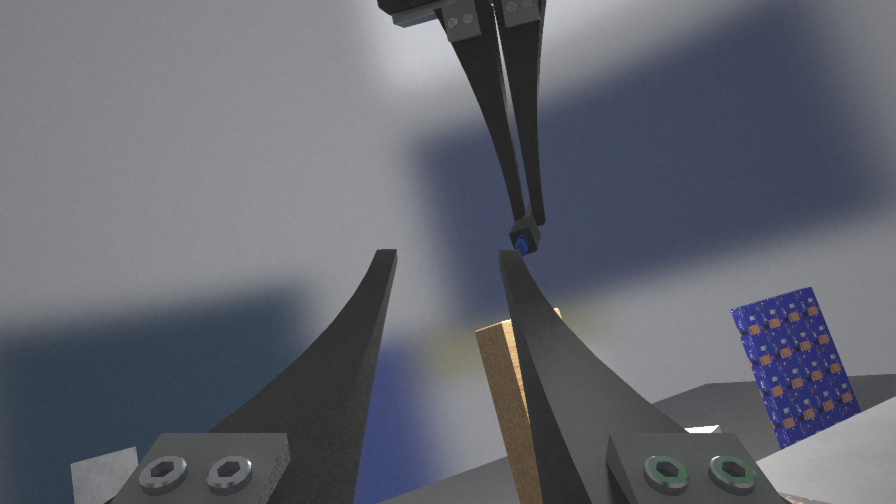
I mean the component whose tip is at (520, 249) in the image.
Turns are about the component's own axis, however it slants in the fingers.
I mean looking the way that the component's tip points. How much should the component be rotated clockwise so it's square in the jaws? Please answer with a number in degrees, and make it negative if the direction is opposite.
-10
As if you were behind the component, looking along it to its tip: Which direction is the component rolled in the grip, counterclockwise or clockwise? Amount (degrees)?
10° clockwise
